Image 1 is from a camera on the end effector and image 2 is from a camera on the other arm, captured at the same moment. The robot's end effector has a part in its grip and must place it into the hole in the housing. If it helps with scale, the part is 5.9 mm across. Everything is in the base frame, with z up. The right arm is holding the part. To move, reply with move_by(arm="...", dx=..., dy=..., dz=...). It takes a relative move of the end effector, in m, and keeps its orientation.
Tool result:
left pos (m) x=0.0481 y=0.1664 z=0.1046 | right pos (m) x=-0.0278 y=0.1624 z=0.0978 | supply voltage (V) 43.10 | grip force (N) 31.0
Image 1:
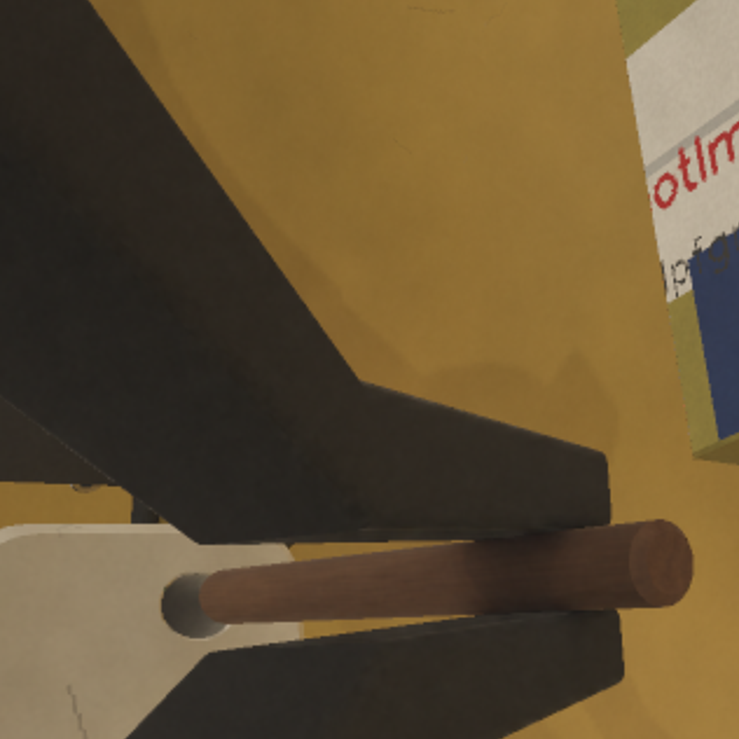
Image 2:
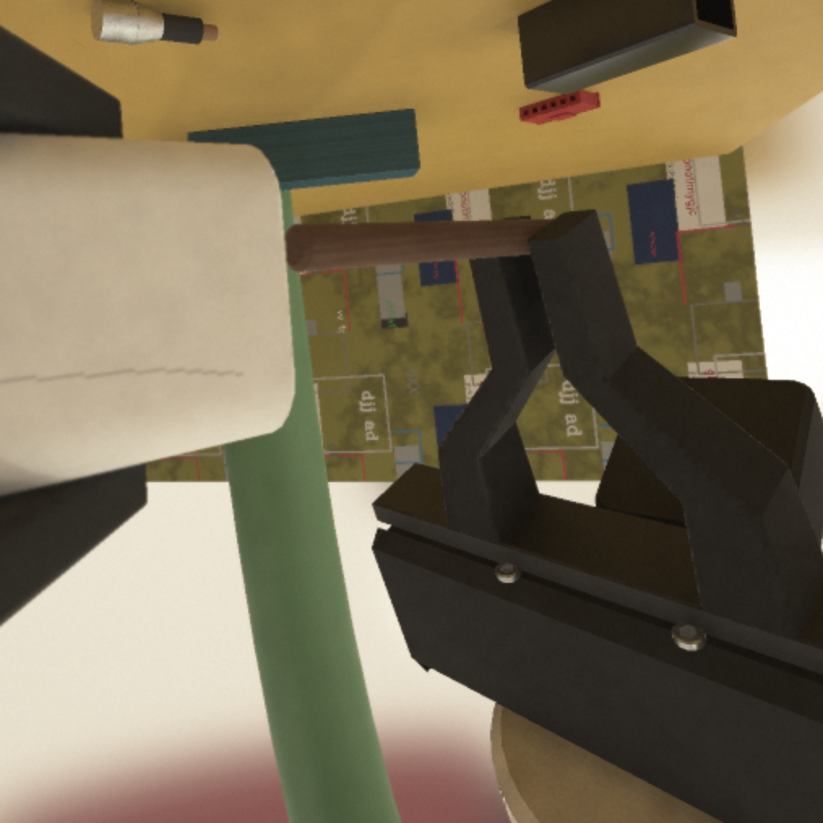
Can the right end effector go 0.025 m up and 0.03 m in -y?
move_by(arm="right", dx=0.0000, dy=-0.0300, dz=0.0250)
